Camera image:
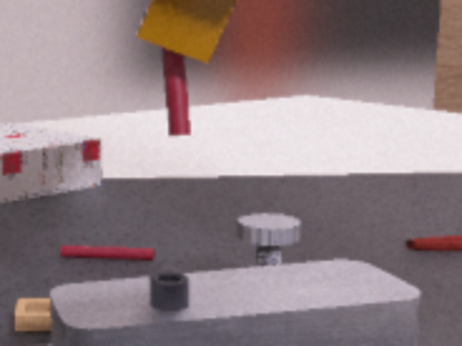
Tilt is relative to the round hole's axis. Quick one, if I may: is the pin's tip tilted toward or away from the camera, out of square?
Toward
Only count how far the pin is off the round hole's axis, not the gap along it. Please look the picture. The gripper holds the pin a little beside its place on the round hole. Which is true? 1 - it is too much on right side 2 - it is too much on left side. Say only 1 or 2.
1
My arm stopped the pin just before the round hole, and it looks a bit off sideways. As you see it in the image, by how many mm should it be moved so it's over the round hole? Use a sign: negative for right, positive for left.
+2.6 mm
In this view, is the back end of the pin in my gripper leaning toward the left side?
Yes
